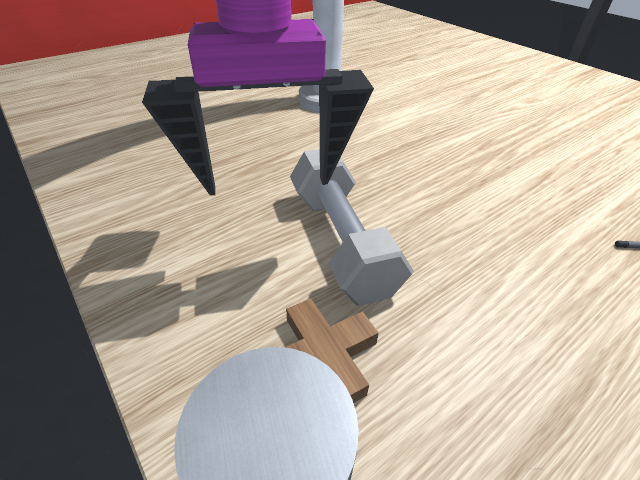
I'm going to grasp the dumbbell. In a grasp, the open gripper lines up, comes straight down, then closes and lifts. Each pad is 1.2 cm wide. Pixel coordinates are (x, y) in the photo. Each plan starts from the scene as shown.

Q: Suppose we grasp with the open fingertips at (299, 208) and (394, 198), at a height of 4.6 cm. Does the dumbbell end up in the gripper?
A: No.

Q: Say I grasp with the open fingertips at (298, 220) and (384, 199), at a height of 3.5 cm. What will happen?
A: It slips out of the fingers as they lift.

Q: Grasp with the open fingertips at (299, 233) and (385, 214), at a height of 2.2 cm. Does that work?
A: Yes.
